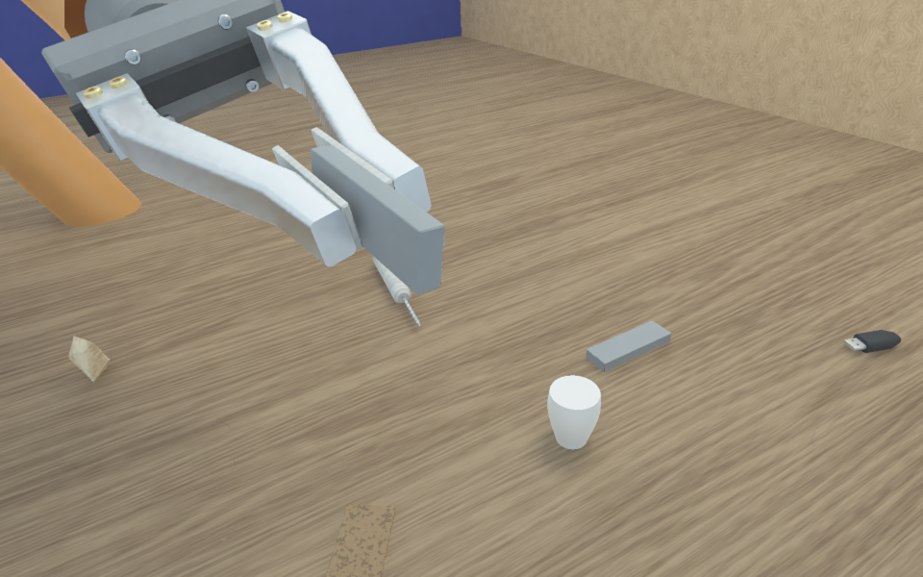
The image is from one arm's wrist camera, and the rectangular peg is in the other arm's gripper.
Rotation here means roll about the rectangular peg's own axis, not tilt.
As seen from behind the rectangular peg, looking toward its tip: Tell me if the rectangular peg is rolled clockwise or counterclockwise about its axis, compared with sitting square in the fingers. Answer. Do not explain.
counterclockwise
